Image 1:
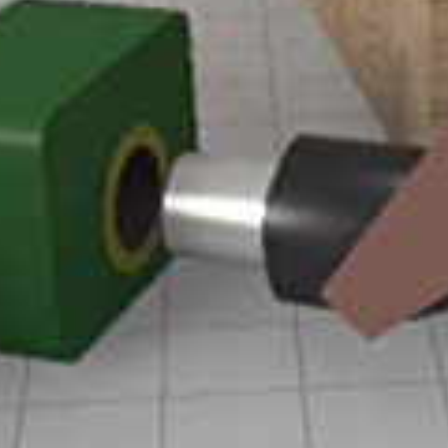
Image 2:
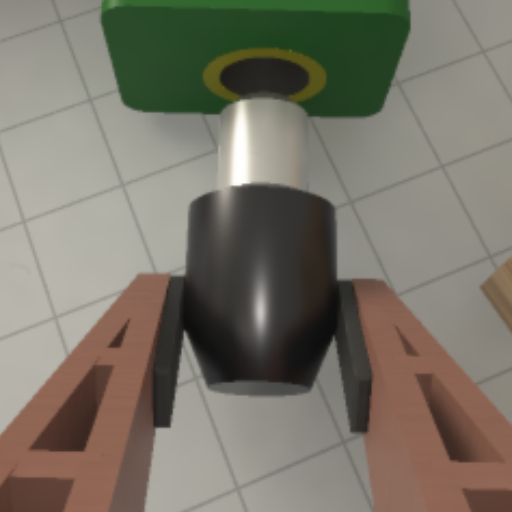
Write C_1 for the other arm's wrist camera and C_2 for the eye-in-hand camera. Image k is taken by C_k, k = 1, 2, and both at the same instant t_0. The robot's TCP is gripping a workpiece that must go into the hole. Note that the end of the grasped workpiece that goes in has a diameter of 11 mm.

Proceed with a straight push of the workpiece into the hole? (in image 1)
Yes. It's lined up and straight, so slide it straight in.
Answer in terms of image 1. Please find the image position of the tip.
[170, 202]
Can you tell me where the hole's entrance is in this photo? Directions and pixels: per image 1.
[137, 198]
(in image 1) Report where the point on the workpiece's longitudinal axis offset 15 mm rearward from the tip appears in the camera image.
[305, 219]
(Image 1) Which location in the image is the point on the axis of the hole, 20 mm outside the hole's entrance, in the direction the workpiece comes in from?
[316, 221]
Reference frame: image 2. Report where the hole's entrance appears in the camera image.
[264, 78]
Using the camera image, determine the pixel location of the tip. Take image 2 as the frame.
[264, 105]
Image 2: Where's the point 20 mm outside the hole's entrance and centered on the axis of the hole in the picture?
[261, 229]
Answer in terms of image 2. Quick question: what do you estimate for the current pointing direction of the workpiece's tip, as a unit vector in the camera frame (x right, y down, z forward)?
[0.02, -0.92, 0.39]
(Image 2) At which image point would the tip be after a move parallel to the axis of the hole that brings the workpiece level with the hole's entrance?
[264, 78]
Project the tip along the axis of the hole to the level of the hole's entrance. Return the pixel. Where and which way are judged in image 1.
[137, 198]
